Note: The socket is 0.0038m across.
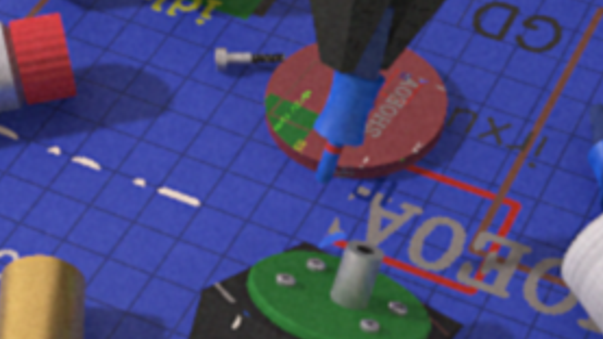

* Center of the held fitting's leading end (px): (322, 181)
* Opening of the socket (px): (365, 249)
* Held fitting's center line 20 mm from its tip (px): (352, 95)
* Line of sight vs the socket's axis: 66 degrees
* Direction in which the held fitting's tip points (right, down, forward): [-0.32, 0.83, 0.46]
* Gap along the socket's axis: 5.5 mm
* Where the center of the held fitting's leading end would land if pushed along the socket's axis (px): (315, 203)
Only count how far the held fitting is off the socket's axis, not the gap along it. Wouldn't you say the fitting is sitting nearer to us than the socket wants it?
No
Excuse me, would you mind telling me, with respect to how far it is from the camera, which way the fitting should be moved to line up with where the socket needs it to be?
Nearer the camera
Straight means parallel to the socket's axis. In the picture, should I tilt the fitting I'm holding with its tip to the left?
No
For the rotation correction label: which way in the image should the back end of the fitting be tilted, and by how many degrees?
Left, 2°
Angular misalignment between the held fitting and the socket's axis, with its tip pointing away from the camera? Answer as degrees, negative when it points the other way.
-1
